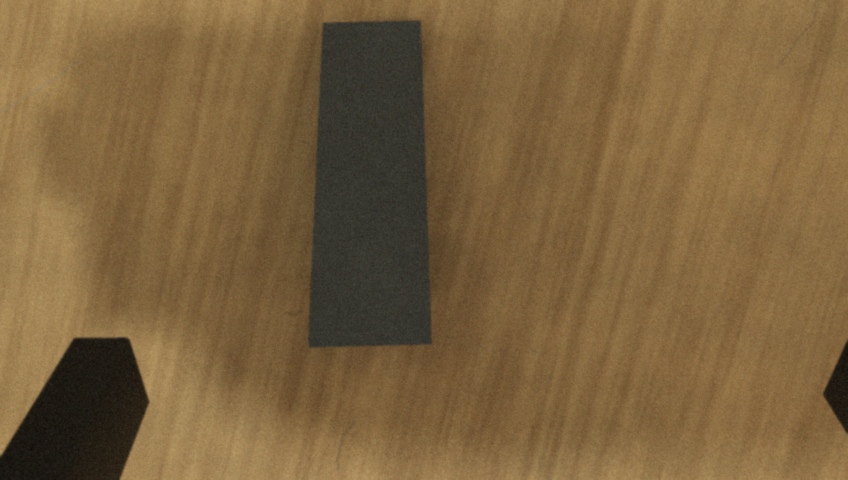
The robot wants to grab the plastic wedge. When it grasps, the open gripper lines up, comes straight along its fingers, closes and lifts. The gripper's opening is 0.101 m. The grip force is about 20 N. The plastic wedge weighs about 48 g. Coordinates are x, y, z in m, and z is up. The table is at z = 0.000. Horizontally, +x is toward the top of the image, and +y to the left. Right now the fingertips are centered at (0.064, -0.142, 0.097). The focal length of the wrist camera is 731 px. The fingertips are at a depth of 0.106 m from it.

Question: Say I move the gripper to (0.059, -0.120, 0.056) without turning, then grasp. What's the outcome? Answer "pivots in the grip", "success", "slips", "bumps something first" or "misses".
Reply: misses
